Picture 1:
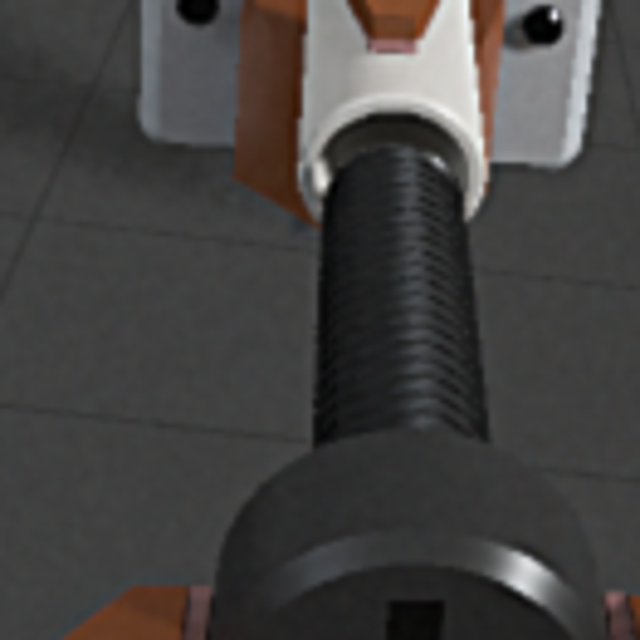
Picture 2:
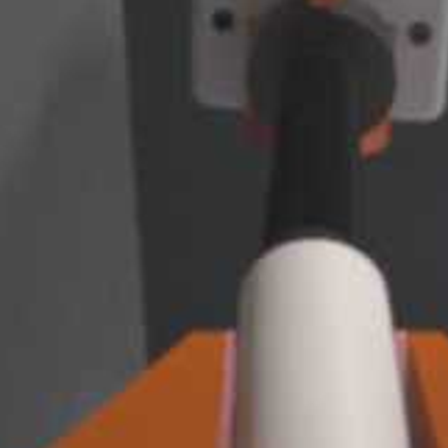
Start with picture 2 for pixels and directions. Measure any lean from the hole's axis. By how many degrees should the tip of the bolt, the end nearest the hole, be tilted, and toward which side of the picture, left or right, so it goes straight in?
4° to the right
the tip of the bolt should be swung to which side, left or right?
right
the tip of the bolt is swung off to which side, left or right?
left
